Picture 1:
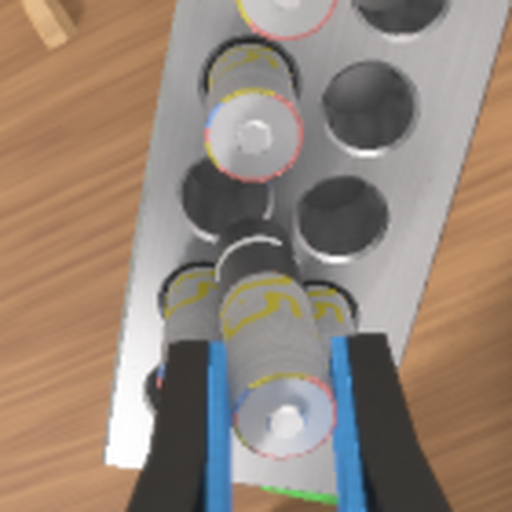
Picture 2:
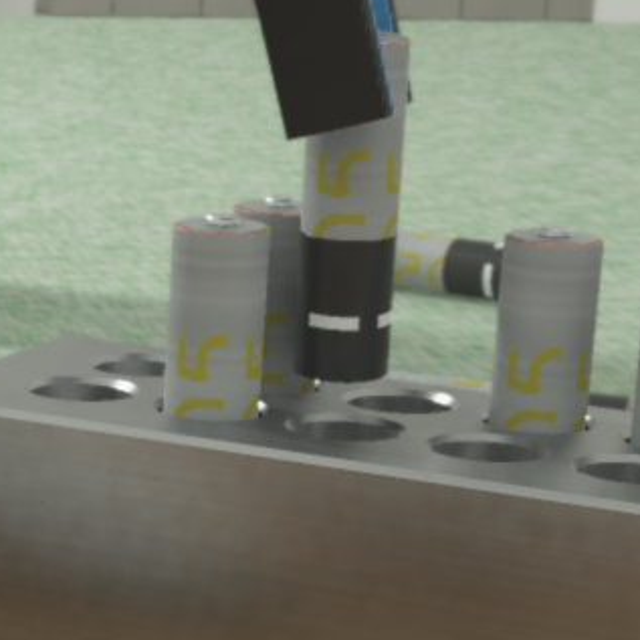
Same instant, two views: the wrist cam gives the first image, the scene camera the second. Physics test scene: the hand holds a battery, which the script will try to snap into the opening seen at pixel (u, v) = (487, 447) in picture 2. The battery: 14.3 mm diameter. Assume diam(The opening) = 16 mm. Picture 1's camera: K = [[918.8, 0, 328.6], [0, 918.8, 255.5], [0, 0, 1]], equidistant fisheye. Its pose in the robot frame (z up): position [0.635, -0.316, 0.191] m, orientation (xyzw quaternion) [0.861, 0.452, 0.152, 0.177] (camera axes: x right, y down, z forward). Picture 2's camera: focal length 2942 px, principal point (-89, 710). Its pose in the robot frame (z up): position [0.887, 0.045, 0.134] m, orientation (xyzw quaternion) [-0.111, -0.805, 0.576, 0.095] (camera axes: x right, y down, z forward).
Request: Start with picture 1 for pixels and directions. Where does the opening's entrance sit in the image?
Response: (370, 109)

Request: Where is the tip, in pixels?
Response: (253, 252)

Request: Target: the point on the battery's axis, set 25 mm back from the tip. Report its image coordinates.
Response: (267, 323)

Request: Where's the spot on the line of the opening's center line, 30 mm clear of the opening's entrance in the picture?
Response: (400, 170)

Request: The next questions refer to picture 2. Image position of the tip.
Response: (340, 372)

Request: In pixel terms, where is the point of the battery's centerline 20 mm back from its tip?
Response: (348, 241)

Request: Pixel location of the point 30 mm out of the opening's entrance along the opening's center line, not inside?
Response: (506, 237)

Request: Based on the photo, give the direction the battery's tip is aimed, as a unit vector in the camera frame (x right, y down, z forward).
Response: [-0.01, 0.93, 0.37]

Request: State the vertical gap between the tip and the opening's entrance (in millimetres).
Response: 5

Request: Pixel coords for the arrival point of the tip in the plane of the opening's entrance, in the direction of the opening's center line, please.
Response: (337, 402)

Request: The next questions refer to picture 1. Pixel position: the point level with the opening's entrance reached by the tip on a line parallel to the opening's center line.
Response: (253, 241)

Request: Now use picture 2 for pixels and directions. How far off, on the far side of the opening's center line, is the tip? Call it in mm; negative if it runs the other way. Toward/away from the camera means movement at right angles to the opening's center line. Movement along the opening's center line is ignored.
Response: +24

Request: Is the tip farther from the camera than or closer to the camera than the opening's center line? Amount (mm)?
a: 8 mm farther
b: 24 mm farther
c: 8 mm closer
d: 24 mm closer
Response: b

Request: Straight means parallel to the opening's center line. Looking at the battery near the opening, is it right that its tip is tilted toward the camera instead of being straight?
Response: No

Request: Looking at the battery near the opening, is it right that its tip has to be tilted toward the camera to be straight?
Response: Yes

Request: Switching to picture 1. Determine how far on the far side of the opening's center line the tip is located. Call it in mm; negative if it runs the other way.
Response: +20

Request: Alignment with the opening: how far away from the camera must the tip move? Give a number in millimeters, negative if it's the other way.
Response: -20
